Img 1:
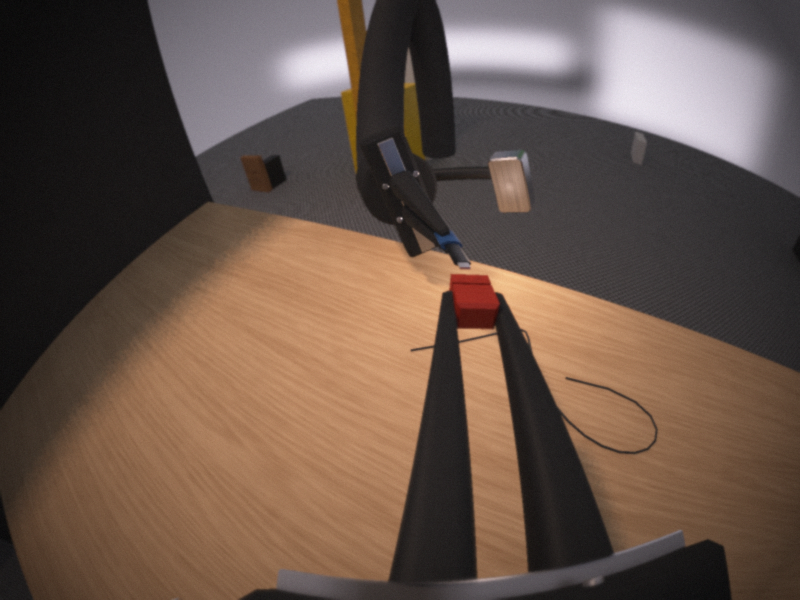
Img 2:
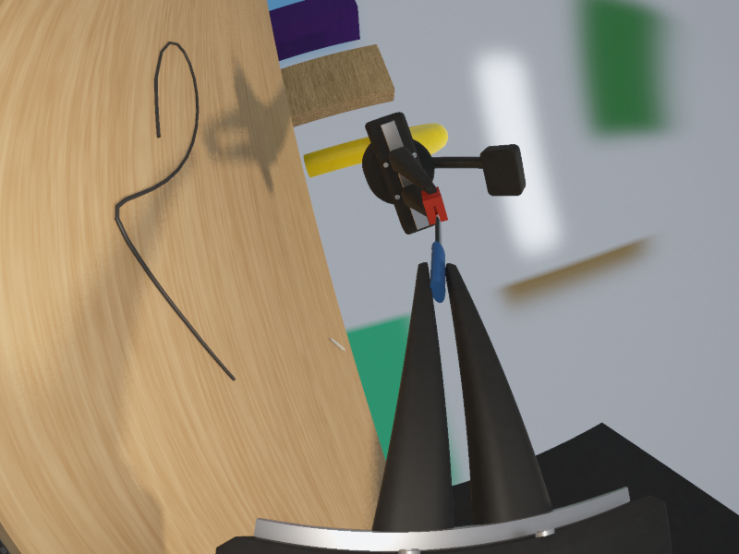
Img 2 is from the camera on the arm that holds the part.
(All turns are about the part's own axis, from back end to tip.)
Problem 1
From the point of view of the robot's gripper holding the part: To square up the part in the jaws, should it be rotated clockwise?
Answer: yes
